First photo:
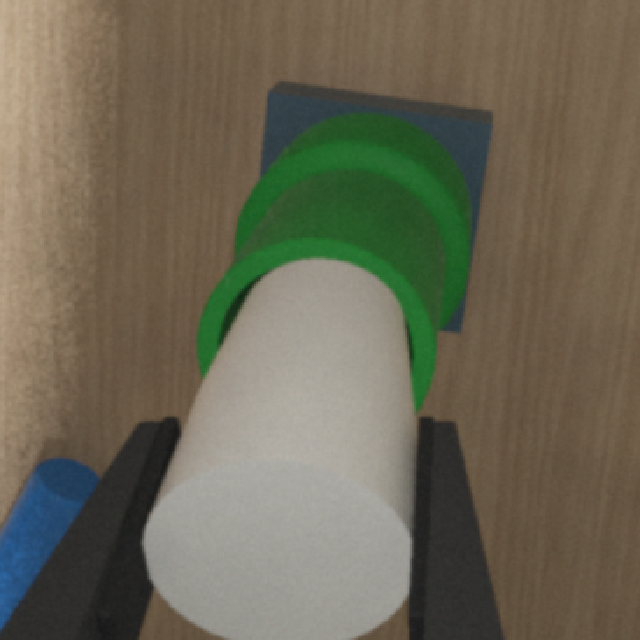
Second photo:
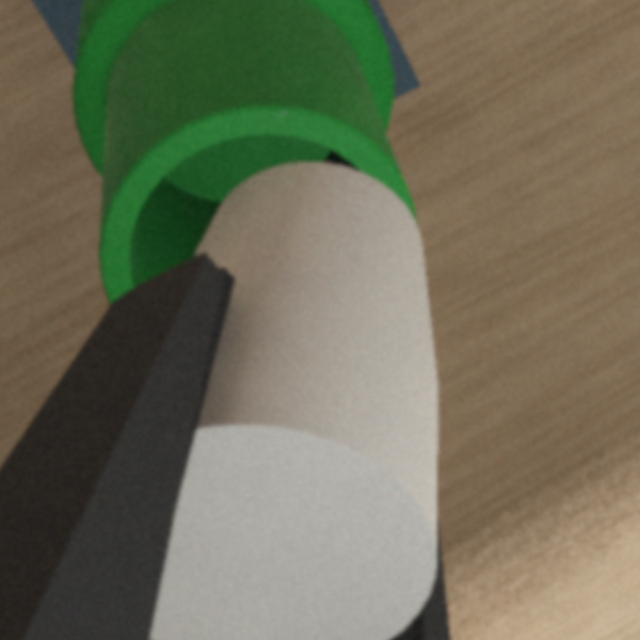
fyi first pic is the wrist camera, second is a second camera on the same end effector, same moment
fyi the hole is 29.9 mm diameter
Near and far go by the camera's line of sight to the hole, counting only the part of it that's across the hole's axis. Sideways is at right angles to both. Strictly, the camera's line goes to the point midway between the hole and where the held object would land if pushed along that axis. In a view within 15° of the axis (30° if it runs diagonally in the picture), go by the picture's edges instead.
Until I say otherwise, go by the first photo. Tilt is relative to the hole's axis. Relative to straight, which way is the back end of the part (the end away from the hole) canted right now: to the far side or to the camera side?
Far side
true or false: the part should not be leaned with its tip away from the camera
false
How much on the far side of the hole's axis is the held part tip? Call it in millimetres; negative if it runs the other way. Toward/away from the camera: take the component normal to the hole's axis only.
-6
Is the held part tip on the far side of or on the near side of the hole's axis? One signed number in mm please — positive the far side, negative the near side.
-6
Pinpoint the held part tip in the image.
(324, 326)
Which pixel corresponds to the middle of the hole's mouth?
(315, 353)
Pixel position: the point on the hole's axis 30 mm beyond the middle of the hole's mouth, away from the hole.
(282, 445)
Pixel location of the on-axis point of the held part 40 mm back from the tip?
(285, 530)
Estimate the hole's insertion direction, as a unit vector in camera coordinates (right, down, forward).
[0.01, -0.26, 0.96]
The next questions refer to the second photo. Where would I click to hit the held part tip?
(316, 250)
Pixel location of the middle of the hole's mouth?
(262, 253)
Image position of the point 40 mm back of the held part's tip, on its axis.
(267, 516)
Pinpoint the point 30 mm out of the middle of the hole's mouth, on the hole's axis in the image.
(286, 397)
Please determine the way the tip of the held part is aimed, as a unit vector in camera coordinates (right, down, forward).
[0.00, -0.51, 0.86]
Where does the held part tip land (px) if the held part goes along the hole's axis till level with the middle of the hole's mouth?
(313, 236)
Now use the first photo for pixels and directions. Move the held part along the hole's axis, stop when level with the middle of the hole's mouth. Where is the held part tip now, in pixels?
(327, 318)
